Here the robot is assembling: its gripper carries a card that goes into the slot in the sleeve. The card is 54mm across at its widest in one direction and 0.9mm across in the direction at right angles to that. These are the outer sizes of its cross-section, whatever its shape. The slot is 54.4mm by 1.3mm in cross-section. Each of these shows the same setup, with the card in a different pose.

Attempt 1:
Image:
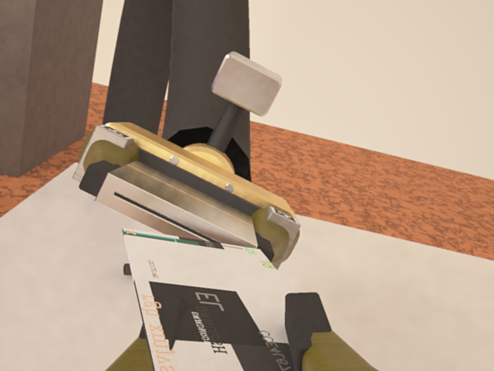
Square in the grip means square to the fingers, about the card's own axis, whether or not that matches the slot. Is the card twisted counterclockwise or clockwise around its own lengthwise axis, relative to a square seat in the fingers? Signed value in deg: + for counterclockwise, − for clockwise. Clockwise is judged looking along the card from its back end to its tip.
-18
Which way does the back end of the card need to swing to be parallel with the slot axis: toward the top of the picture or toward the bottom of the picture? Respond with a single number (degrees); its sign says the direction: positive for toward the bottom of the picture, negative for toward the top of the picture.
-10
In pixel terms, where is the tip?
[194, 240]

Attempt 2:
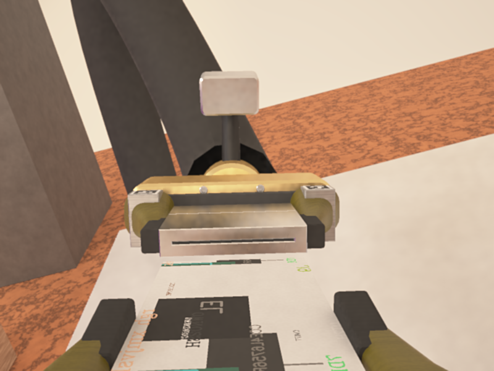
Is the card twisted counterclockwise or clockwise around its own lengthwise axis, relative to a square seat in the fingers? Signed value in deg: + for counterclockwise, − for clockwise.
0
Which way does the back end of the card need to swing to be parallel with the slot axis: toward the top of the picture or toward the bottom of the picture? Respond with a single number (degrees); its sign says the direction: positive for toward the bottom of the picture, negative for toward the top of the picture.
0
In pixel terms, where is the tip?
[233, 260]

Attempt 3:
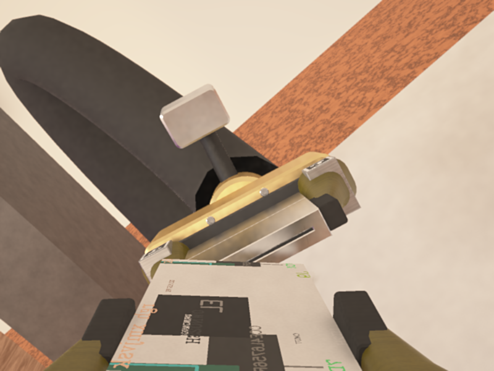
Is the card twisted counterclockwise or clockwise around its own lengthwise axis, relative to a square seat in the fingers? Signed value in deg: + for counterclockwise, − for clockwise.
-4
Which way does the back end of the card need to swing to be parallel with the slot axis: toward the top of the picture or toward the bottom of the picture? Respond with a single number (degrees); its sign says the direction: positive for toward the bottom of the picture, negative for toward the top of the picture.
-1
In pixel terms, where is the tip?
[233, 262]

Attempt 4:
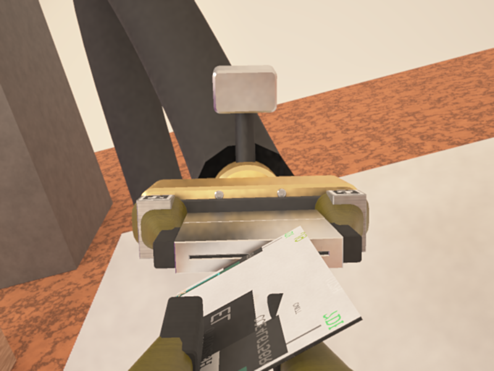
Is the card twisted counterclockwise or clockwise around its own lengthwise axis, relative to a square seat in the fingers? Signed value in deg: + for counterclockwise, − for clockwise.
28
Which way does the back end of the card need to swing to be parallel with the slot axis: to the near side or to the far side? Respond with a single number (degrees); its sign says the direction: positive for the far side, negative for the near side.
0
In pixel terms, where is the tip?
[238, 260]

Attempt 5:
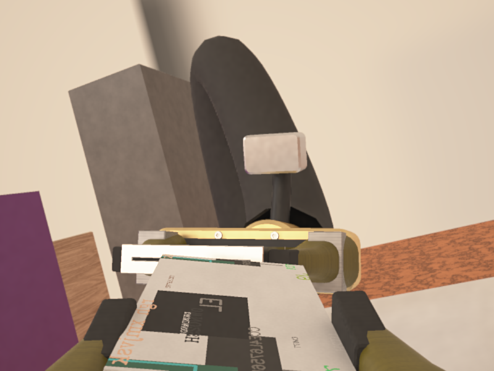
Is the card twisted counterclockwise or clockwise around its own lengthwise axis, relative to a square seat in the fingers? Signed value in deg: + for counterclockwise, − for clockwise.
-7
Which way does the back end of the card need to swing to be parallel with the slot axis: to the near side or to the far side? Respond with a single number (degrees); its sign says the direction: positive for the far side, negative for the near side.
20
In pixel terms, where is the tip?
[233, 260]

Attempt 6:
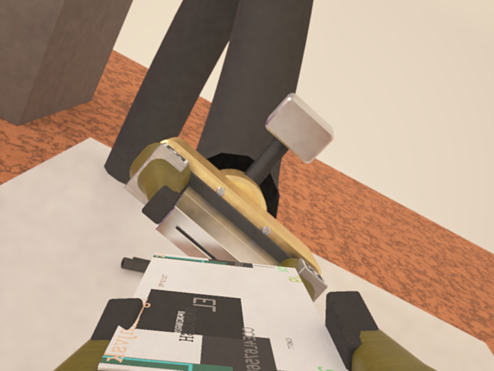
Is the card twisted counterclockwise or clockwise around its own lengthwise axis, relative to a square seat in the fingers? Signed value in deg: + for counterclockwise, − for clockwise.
-9
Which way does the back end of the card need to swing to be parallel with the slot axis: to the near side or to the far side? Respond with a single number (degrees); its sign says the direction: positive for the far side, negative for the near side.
1
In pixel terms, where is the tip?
[225, 261]
